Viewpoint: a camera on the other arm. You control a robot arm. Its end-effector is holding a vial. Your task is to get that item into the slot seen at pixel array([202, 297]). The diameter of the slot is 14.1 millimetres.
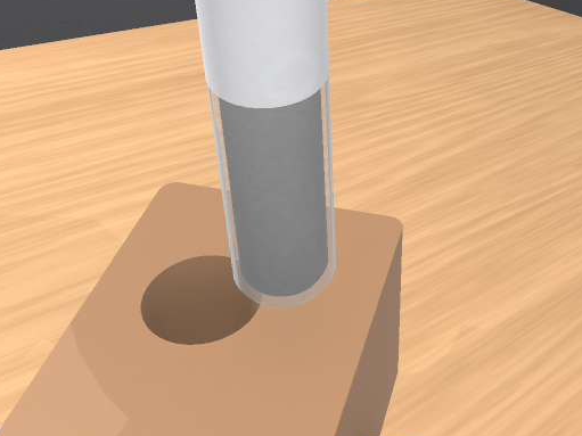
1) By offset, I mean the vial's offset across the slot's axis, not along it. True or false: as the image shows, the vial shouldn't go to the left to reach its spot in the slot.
False

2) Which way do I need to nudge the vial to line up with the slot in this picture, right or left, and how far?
Left, 9.5 mm

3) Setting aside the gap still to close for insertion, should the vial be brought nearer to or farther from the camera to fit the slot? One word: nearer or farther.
farther

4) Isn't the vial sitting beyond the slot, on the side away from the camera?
No
